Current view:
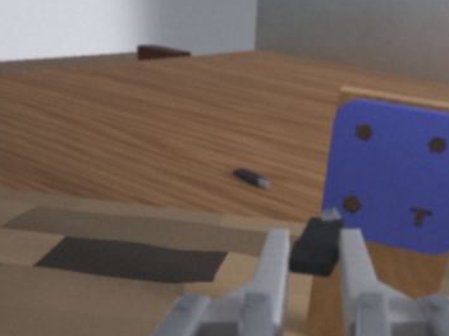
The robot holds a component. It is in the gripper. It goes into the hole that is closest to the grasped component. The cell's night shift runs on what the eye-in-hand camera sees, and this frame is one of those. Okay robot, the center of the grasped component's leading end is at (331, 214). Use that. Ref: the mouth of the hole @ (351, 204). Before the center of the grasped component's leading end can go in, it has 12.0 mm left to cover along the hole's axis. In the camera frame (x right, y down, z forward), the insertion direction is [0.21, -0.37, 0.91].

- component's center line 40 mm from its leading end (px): (309, 266)
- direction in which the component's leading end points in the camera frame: [0.20, -0.29, 0.94]
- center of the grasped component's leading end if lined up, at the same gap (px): (347, 218)
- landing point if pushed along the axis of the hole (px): (336, 201)
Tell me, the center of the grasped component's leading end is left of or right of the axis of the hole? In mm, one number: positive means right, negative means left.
-6.2
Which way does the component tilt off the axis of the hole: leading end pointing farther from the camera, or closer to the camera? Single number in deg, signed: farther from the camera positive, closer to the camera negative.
4.9
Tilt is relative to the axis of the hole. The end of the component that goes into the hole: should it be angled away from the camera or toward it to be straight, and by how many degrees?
Toward the camera, 4.9°
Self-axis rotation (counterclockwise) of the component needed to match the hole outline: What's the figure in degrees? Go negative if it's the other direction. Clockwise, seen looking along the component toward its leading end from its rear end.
-6.6
